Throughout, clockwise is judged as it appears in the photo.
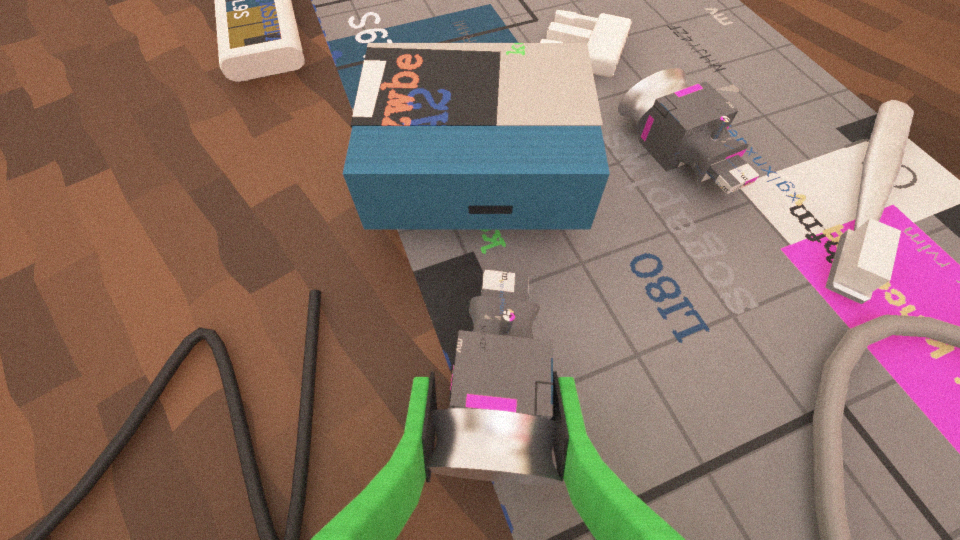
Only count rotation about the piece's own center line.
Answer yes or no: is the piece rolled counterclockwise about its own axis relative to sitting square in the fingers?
No
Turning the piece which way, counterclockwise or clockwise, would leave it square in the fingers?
Counterclockwise
